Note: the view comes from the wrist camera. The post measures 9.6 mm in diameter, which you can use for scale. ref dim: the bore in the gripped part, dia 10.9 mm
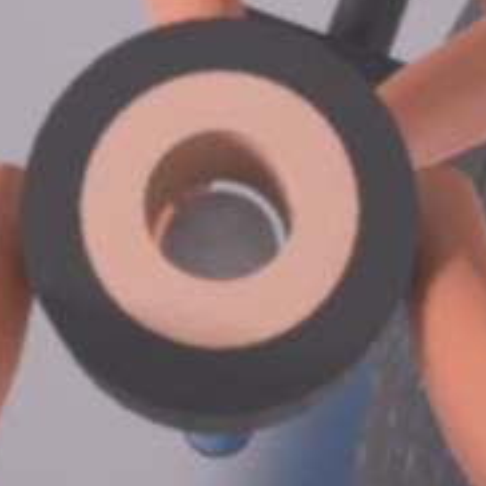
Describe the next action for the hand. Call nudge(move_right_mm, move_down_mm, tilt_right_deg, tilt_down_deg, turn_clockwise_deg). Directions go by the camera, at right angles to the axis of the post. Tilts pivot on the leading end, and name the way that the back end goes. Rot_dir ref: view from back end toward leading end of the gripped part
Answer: nudge(0.0, 0.0, 0, 0, 0)
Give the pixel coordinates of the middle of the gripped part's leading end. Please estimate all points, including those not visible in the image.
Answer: (219, 248)
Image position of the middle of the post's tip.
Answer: (219, 248)
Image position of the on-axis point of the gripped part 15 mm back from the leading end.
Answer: (219, 204)
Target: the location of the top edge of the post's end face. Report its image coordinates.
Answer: (219, 190)
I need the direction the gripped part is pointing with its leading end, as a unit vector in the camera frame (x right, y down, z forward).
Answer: [-0.01, 0.44, 0.90]
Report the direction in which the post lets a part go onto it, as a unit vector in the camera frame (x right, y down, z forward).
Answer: [-0.01, 0.44, 0.90]
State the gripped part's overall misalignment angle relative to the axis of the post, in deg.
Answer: 0 degrees
